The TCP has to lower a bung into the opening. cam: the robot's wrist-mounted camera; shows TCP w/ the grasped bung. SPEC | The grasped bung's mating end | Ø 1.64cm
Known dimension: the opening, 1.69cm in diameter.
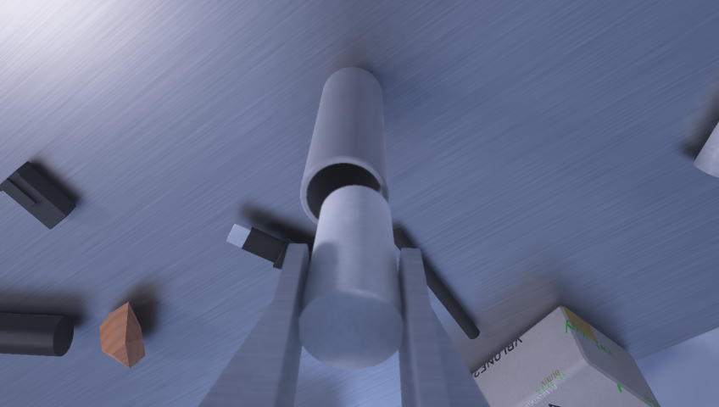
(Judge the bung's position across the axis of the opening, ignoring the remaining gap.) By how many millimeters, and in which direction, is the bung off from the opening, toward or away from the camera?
3.3 mm away from the camera
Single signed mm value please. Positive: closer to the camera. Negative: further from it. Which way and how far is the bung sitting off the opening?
-3.3
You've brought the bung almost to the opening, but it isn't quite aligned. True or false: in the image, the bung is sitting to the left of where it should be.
False
